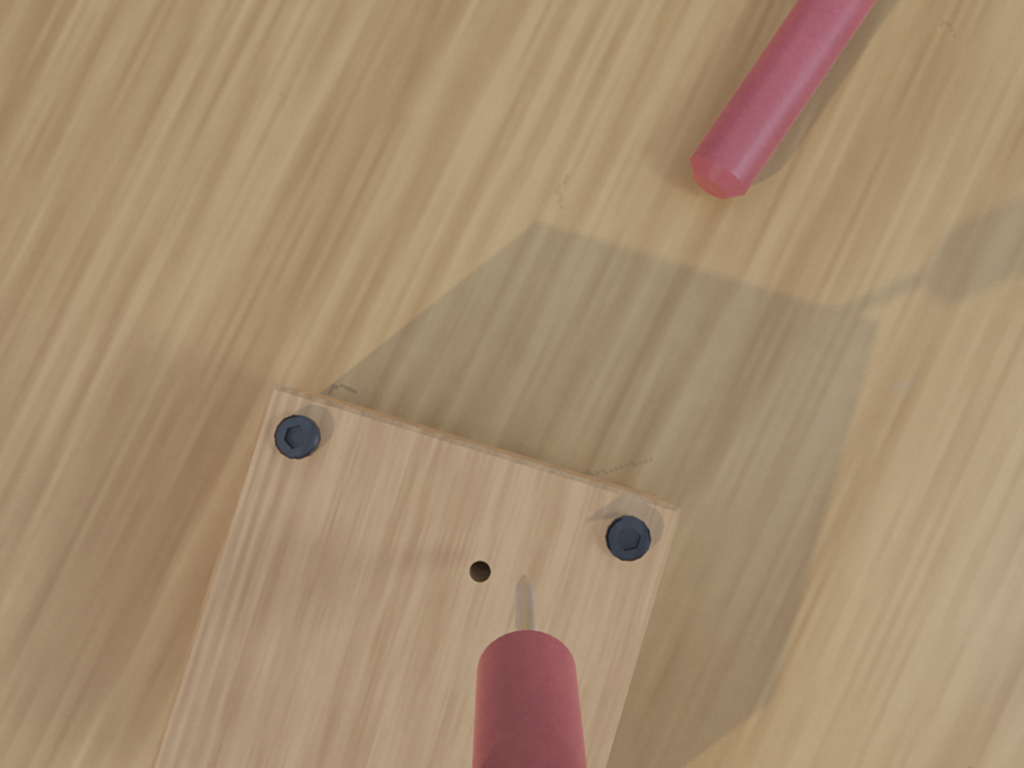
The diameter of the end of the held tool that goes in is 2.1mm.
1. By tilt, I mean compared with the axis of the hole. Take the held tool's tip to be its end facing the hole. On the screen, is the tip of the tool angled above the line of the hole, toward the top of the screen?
Yes

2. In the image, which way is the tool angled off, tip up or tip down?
Tip up

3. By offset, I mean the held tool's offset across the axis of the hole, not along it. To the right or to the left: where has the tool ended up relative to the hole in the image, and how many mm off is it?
To the right, 6 mm
